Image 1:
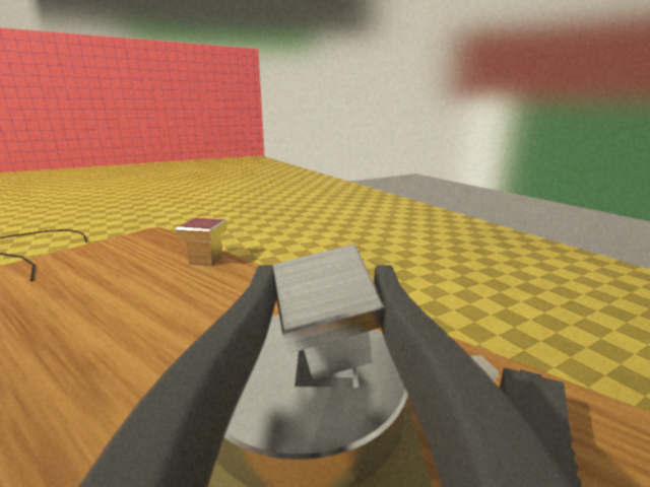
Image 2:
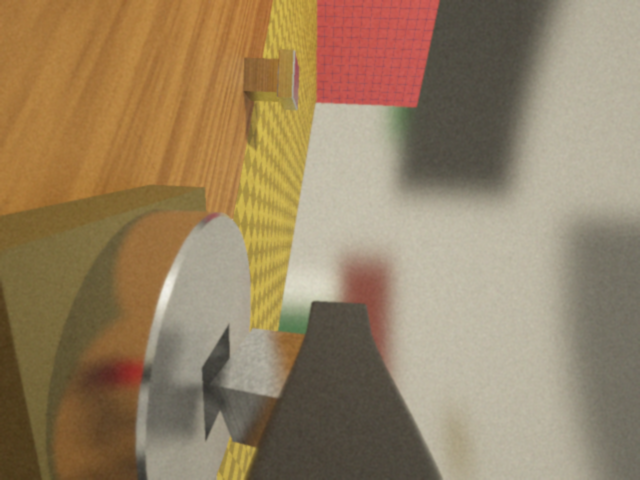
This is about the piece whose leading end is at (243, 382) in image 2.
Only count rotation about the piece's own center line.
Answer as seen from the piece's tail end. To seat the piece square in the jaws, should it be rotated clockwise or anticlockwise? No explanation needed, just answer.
Clockwise

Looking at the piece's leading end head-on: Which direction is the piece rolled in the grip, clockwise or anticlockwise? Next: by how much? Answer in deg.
13 degrees clockwise
